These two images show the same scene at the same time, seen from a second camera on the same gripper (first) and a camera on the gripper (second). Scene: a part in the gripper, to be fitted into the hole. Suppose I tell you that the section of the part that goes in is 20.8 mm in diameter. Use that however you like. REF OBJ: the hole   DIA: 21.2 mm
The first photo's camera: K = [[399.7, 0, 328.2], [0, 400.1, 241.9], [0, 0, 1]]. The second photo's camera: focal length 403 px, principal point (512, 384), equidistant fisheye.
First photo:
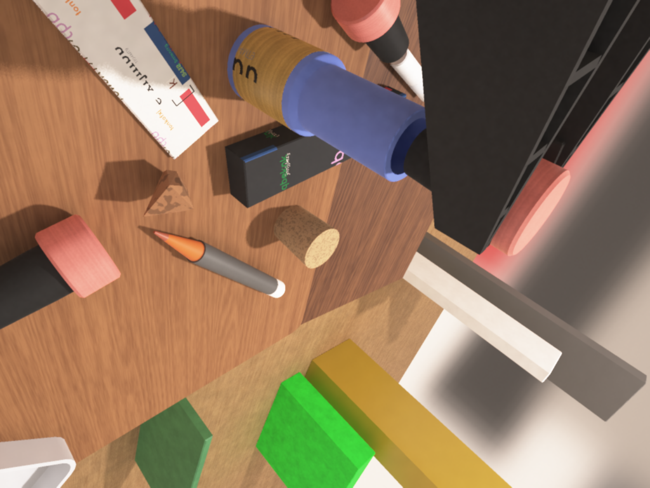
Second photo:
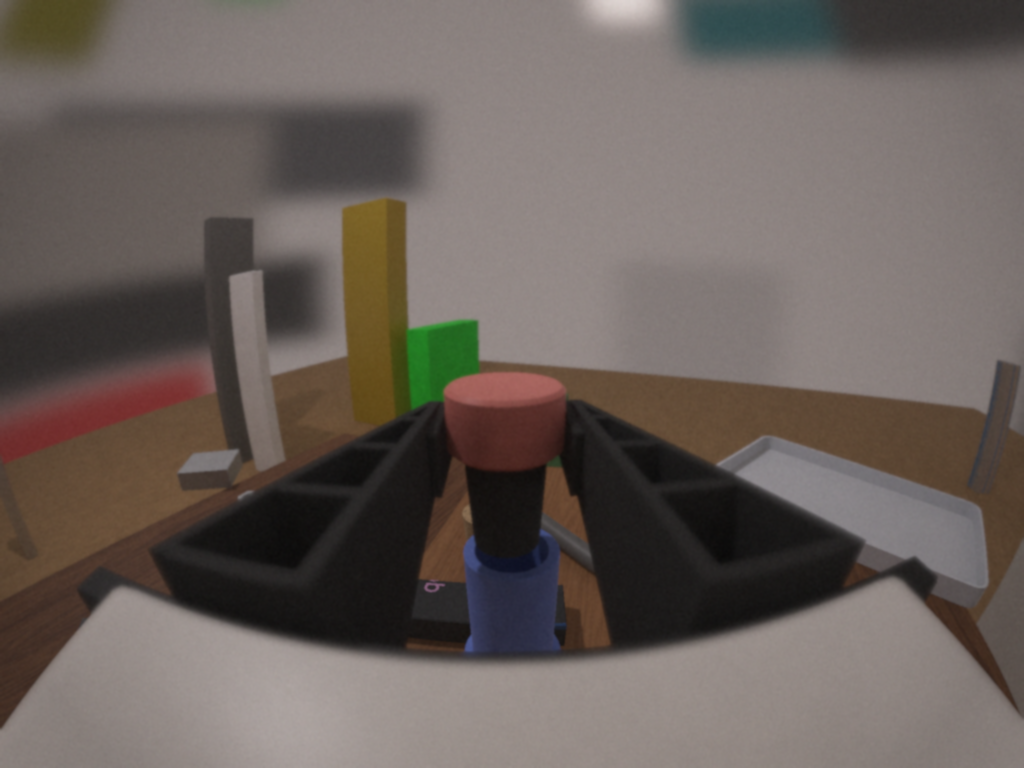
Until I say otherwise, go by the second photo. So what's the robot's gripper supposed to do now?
Shift the part 1.3 mm right and 0.6 mm to the near side. Then slide it straight in.

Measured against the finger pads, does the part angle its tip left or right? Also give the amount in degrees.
0°

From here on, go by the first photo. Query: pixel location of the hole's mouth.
(410, 147)

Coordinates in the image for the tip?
(420, 151)

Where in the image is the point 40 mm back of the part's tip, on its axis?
(527, 209)

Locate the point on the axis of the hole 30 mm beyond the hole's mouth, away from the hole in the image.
(486, 188)

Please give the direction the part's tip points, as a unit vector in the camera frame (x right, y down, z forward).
[-0.69, -0.54, 0.48]

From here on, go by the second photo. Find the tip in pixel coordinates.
(506, 538)

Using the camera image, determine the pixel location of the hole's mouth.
(511, 549)

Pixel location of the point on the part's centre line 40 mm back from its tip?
(505, 401)

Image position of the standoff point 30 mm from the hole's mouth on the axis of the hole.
(510, 453)

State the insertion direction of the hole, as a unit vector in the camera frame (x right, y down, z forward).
[0.01, 0.97, 0.25]

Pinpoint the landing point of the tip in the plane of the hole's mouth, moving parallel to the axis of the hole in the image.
(507, 547)

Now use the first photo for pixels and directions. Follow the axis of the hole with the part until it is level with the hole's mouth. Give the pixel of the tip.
(412, 147)
